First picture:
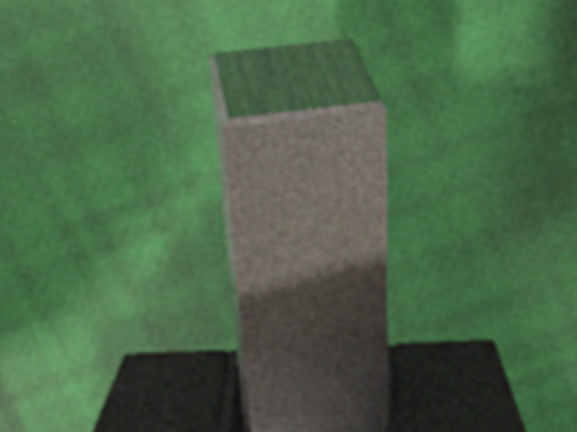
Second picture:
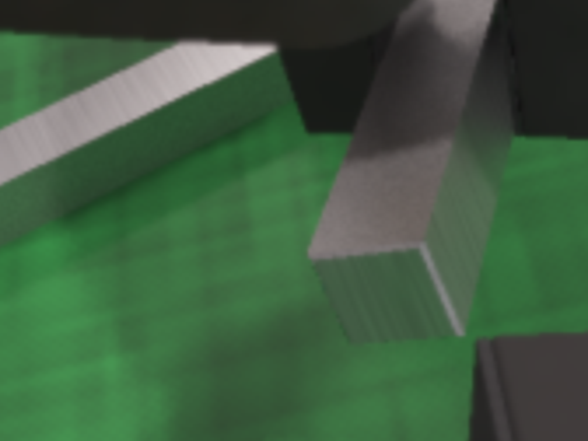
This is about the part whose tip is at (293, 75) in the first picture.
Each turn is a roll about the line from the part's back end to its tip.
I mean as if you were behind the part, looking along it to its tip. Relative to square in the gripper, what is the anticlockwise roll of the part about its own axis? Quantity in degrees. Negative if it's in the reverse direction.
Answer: -11

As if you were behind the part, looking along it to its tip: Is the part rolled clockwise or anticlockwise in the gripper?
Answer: Clockwise

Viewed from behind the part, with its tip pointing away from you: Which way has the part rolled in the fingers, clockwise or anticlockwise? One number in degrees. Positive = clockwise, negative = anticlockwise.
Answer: +11

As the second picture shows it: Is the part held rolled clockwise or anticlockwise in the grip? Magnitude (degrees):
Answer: Anticlockwise, 11 deg

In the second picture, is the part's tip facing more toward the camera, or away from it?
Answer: Toward
